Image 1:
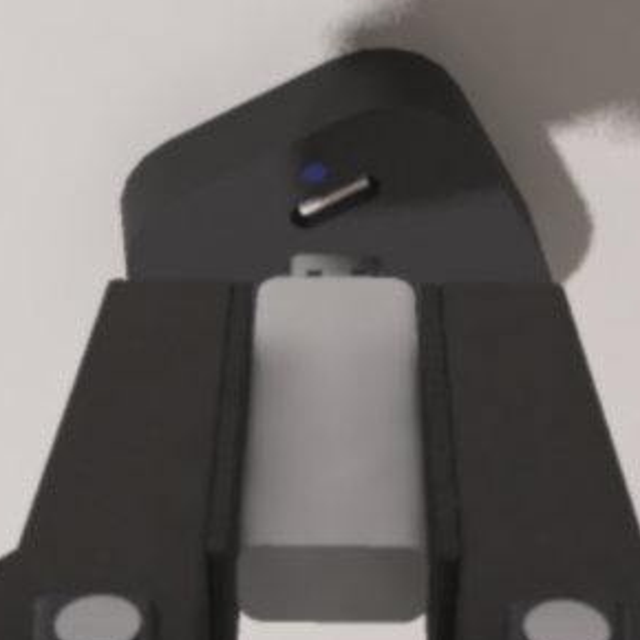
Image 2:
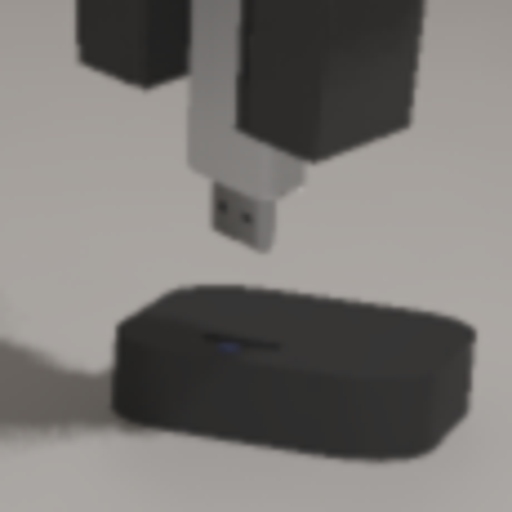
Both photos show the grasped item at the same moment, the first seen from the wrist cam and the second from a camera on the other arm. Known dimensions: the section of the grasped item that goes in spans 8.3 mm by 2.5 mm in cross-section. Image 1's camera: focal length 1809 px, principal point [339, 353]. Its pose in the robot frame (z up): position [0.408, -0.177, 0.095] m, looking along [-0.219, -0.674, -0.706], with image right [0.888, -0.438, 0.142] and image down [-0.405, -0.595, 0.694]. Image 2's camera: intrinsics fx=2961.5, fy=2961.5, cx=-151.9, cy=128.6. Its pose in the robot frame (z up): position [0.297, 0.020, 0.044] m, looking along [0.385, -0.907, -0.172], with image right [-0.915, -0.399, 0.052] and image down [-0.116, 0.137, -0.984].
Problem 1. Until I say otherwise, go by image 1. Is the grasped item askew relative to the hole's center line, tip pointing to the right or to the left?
right

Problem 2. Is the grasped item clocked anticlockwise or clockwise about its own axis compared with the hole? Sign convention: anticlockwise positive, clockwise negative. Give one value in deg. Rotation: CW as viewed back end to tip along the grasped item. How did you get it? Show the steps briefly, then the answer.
Across its tip, its midline runs from [287, 266] to [384, 267]
Matched to the hole, that would run from [293, 285] to [379, 247]
So it's rolled about 28° clockwise
=> -28

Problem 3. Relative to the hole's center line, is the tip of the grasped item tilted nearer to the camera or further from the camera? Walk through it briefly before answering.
Tip at [336, 266]
30 mm back along its center line: [333, 480]
If it were straight, that would be at [394, 539]
The difference has a component of 60.4 px nearer to the camera
At about 8.99 px/mm, that's 60.4 / 8.99 = 6.7 mm
Its back end leans asin(6.7 / 30) = 13° that way, so its tip points further from the camera
=> further

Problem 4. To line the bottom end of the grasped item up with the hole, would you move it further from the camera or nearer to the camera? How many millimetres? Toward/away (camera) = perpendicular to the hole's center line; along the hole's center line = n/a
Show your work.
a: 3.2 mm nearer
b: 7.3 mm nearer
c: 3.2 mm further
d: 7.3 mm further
Image 1: tip at [336, 266], hole at [335, 202]
Image 2: tip at [241, 237], hole at [241, 342]
Let g be the gap along the axis, d the offset away from image 1's camera, and s the offset to the right in image 1
s ≈ -1.1 mm
In image 1 it looks 5.3 mm out along the axis: 0.65 g + 0.76 d = 5.3
In image 2 it looks 10.8 mm out along the axis: 0.97 g + 0.2 d + 0.12 s = 10.8
Solving: g = 11.9 mm, d = -3.2 mm
=> c
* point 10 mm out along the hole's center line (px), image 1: [351, 276]
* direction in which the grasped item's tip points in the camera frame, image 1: [0.00, -0.54, 0.84]
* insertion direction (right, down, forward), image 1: [-0.14, -0.69, 0.71]
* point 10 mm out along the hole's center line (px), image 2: [248, 250]
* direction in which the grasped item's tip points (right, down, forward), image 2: [0.01, 0.91, 0.40]
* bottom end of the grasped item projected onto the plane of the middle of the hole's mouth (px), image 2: [233, 348]
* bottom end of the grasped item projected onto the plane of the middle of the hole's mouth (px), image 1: [317, 178]

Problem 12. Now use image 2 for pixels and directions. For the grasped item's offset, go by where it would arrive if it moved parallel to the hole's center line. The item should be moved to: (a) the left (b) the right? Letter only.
b

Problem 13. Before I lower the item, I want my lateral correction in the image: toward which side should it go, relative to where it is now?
The right.
